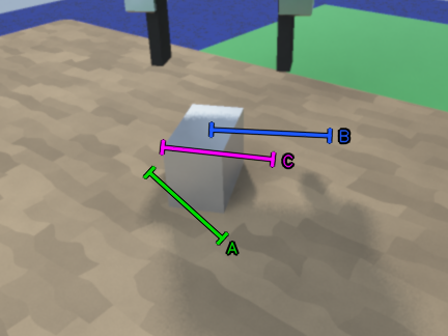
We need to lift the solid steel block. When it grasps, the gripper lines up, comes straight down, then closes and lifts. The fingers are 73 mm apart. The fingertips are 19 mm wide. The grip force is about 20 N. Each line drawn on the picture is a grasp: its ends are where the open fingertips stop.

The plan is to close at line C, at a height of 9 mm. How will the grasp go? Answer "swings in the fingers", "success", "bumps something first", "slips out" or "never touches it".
success
